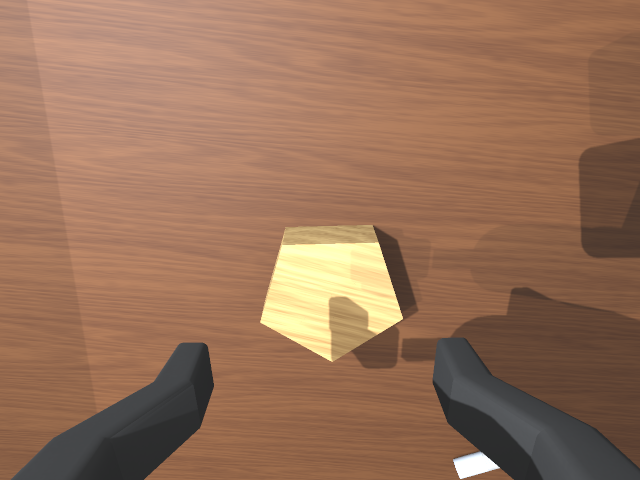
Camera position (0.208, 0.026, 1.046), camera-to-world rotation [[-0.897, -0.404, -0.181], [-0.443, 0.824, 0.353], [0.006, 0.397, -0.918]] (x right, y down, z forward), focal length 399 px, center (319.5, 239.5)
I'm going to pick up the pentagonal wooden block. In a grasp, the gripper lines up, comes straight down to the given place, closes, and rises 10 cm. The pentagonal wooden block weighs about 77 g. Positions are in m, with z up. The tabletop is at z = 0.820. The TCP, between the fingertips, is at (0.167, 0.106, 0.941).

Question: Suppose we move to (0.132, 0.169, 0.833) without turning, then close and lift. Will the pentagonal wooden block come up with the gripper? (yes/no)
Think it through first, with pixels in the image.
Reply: Open fingertips: (268, 339) and (382, 336)
Their height above the table: 0.013 m
Way in: clear.
The fingers overlap it by 0.014 m from their tips.
They meet a corner or a slope.
That's too steep for friction to hold.
Answer: no

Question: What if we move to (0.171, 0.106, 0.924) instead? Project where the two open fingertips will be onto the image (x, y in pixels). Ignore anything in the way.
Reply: (213, 331) and (413, 327)

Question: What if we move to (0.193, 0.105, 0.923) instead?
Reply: (157, 304) and (361, 300)

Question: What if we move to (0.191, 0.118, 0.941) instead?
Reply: (130, 365) and (352, 361)
